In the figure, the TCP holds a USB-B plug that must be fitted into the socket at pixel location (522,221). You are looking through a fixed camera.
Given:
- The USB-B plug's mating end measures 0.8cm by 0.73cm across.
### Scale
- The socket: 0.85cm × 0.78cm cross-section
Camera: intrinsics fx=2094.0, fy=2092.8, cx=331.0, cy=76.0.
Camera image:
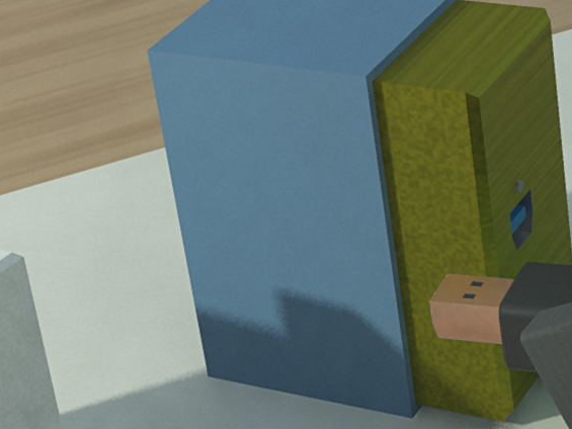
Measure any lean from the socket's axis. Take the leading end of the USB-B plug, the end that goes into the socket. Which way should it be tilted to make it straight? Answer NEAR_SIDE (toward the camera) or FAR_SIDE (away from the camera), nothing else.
FAR_SIDE
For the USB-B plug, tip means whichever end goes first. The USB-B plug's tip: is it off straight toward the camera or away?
Toward, by 4.3°.
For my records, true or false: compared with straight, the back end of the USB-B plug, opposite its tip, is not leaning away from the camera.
False
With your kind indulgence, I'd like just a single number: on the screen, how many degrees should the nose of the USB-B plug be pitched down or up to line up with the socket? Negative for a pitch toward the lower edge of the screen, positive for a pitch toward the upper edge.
+4.3°
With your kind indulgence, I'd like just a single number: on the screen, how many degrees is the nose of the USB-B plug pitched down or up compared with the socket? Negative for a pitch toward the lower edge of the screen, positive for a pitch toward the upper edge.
-4.3°
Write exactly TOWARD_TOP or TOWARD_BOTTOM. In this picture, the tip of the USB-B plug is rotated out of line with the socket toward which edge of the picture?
TOWARD_BOTTOM
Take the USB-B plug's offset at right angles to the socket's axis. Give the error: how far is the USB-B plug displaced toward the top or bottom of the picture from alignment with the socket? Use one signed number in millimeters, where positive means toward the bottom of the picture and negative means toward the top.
+15.5 mm
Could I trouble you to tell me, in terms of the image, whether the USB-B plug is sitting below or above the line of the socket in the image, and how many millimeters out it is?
Below, 15.5 mm
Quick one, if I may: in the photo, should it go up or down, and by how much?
Up, 15.5 mm
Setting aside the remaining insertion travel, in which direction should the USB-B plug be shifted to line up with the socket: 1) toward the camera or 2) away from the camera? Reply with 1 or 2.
2
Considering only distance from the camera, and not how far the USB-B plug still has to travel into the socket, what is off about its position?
It is too close to the camera
